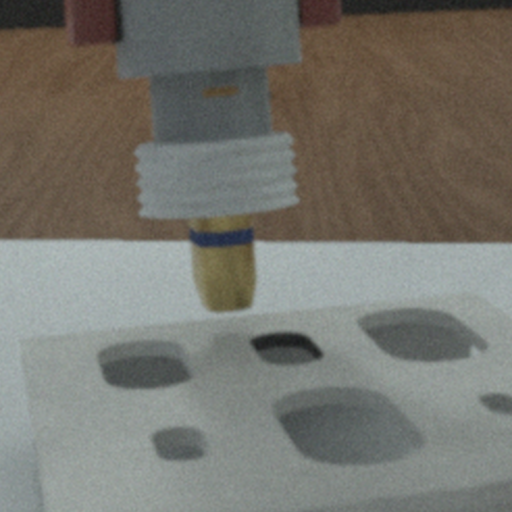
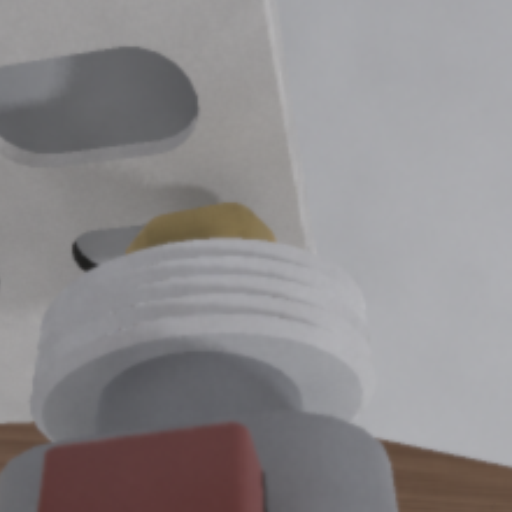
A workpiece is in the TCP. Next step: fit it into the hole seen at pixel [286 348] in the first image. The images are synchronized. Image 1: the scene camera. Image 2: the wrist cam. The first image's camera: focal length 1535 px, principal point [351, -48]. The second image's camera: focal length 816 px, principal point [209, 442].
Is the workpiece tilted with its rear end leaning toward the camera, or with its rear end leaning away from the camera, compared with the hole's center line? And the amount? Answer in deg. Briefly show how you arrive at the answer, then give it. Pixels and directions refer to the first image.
If it were straight, the workpiece would be seen about 76° from end-on
It's seen about 82° from end-on
Its rear end leans 82 - 76 = 6° away from the camera, so its tip points toward the camera
Answer: away, 6 degrees
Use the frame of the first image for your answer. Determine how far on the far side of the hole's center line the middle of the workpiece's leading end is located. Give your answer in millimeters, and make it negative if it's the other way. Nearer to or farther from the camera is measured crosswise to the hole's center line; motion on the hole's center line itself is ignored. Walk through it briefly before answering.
The first image: tip at [226, 305], hole at [286, 348]
The second image: tip at [200, 230], hole at [140, 253]
Let g be the gap along the axis, d the offset away from the first image's camera, and s the offset to the right in the first image
s ≈ -14.9 mm
In the first image it looks 11.5 mm out along the axis: 0.96 g + 0.27 d + 0.01 s = 11.5
In the second image it looks 10.6 mm across the axis (right is positive): 0.97 d + 0.25 s = 10.6
Solving: g = 8.0 mm, d = 14.8 mm
Answer: 14.8
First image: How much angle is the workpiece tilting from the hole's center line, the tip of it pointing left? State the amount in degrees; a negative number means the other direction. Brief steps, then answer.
Tip at [226, 305]
50 mm back along its center line: [211, 115]
If it were straight, that would be at [219, 116]
The difference has a component of 8.0 px left
At about 3.81 px/mm, that's 8.0 / 3.81 = 2.1 mm
Its rear end leans asin(2.1 / 50) = 2° that way, so its tip points right
Answer: -2
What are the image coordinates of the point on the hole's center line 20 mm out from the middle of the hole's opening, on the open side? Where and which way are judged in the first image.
[283, 269]
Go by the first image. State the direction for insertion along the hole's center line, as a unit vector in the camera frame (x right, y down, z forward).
[0.04, 1.00, 0.03]
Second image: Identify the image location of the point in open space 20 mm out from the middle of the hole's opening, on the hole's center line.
[126, 325]
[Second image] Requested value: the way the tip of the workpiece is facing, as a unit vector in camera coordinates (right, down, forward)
[0.00, -0.83, 0.56]
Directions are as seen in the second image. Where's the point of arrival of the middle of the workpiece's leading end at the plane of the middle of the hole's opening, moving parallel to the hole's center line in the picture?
[204, 202]
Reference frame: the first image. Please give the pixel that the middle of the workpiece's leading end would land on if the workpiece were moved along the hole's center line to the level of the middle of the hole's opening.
[227, 335]
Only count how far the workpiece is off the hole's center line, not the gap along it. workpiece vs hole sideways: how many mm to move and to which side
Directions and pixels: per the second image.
11.3 mm, left
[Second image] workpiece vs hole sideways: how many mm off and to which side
11.3 mm, right
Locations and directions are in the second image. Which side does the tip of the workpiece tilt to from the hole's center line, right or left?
left
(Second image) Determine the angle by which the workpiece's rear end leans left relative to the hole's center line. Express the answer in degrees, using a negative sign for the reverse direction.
-5
